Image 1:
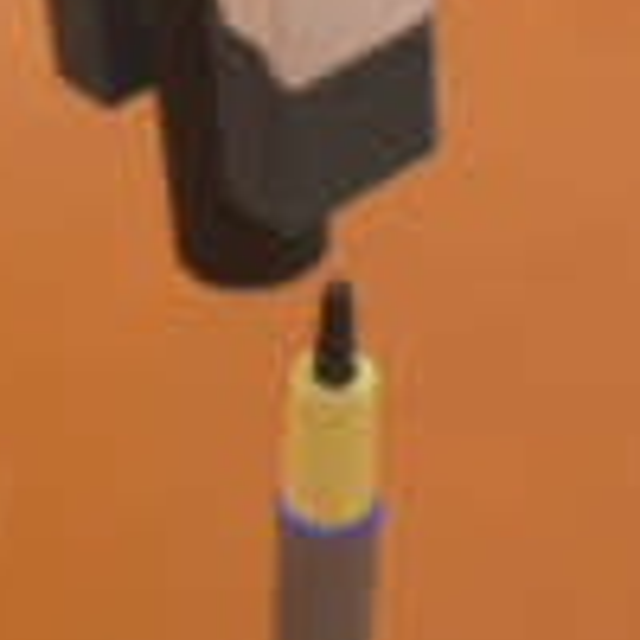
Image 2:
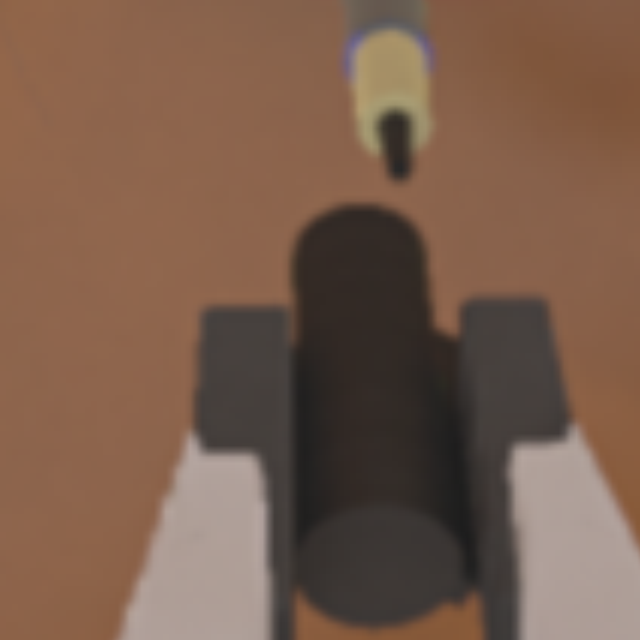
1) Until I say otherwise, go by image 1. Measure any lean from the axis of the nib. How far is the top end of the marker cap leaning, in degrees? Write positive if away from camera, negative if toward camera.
-6°
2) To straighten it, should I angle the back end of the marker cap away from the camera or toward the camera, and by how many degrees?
Away from the camera, 6 degrees
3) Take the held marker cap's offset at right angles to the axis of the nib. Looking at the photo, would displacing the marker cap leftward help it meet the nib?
No
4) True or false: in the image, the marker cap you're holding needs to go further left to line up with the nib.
False
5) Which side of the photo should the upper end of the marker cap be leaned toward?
The right.
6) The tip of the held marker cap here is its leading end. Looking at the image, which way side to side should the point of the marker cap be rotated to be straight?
Left
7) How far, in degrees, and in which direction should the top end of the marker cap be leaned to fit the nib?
5° to the right
